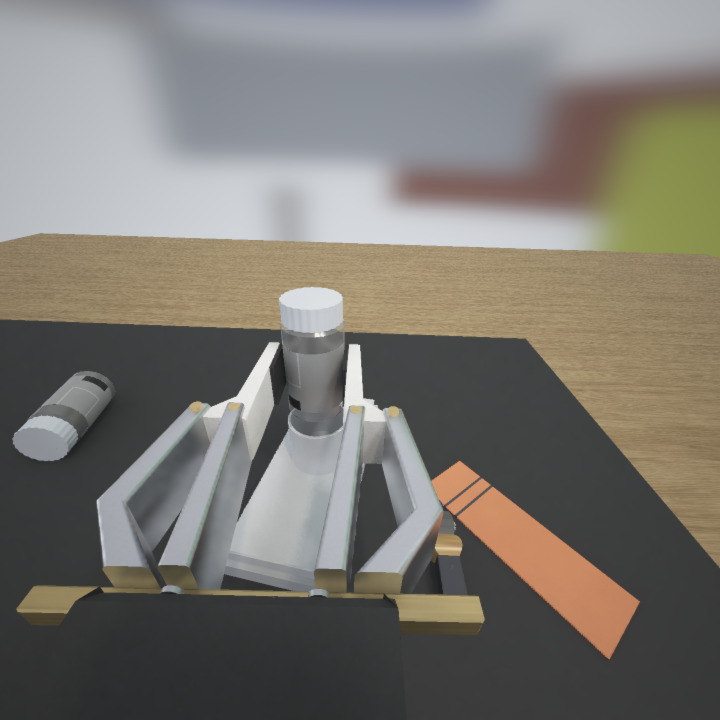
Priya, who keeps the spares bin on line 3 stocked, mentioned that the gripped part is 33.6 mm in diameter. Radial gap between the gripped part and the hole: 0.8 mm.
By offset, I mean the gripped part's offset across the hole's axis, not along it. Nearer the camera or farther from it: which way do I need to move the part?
Farther from it.

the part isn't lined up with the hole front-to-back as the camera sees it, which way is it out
forward, toward the camera

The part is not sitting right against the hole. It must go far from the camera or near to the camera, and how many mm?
Far from the camera, by 2 mm.
